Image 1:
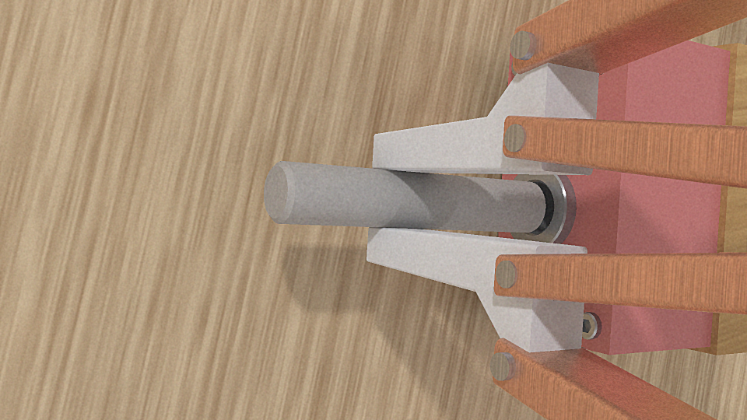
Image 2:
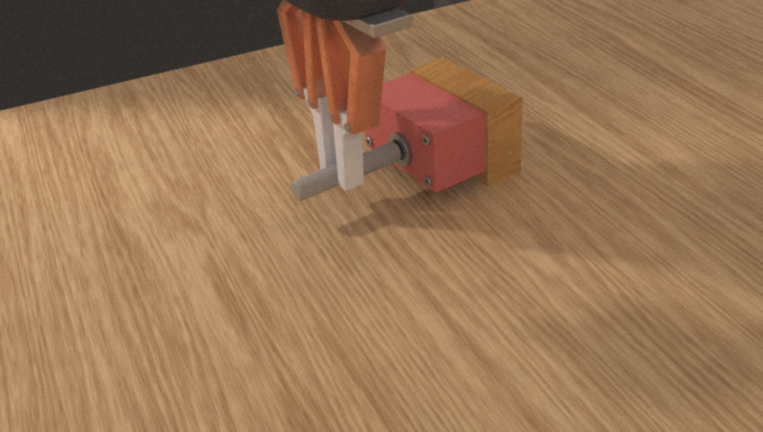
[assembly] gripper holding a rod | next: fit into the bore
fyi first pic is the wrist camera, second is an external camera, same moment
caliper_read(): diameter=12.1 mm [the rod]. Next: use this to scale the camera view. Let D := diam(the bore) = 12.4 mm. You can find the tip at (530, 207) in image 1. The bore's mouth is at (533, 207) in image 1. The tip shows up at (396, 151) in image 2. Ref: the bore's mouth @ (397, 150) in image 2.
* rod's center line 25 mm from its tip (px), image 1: (447, 202)
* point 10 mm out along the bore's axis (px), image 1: (502, 205)
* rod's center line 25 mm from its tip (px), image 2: (360, 165)
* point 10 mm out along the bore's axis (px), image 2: (383, 156)
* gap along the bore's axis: 0.11 cm
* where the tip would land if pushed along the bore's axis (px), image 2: (397, 150)
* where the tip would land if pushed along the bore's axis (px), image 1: (533, 207)
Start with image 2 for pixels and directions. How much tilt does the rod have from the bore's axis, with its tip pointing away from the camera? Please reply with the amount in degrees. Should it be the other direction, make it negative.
0.1
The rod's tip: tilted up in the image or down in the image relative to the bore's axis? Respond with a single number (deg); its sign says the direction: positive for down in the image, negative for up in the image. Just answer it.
0.0
